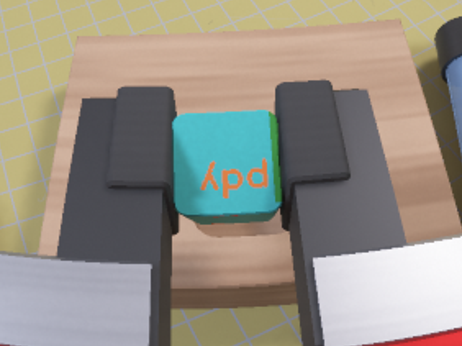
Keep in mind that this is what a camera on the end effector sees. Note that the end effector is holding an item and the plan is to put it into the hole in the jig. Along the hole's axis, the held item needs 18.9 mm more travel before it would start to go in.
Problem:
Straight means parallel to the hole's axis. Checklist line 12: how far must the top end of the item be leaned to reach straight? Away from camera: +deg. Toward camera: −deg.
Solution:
21°
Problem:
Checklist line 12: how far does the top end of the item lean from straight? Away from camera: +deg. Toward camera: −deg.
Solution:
-21°
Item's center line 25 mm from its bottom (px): (226, 164)
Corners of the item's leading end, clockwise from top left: (188, 145), (270, 141), (276, 220), (191, 224)
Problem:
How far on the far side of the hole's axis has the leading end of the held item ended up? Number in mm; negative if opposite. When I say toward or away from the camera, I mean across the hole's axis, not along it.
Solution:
-7.8
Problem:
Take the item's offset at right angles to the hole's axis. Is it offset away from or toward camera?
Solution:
Toward
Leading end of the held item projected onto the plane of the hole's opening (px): (236, 221)
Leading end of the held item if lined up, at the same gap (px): (241, 147)
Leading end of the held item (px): (231, 183)
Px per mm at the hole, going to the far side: 3.9
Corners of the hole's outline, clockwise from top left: (193, 148), (291, 143), (301, 232), (192, 238)
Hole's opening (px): (244, 189)
